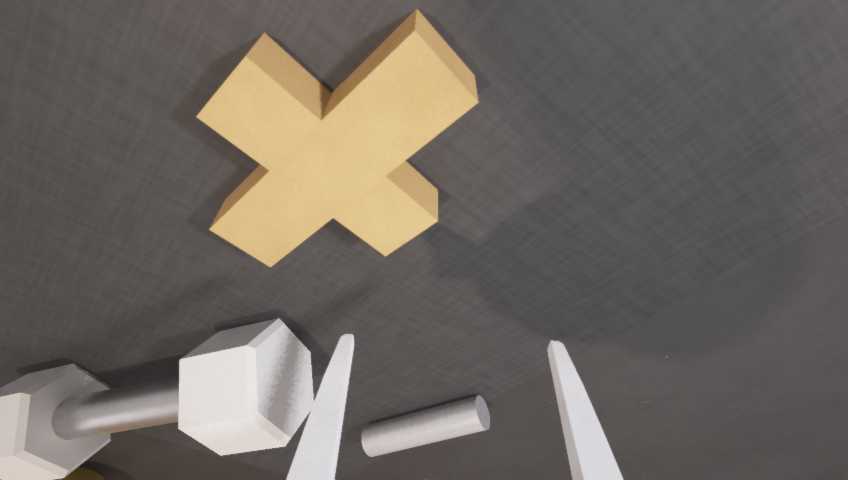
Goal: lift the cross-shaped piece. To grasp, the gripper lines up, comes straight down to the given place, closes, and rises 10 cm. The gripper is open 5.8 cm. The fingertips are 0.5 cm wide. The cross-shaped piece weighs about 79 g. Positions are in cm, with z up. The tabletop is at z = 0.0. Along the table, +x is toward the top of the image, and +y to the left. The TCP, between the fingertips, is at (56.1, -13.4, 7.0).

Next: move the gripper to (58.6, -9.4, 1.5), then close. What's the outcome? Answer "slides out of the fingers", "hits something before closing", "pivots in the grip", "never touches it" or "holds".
holds
